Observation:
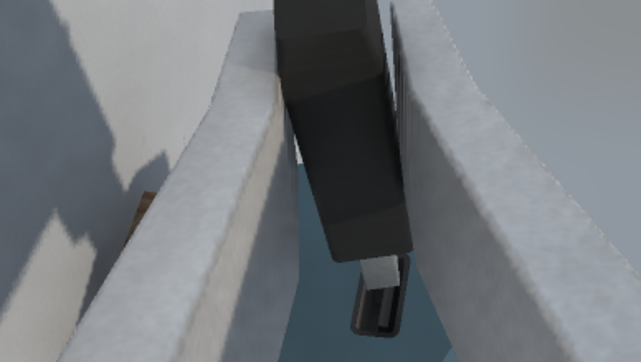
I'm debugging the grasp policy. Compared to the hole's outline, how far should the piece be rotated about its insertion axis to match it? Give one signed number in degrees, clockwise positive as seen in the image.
13°
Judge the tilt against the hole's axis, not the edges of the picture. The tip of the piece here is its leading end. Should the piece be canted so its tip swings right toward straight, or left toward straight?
Left
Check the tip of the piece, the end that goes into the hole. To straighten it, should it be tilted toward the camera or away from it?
Toward the camera
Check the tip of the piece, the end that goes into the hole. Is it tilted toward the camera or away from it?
Away from it
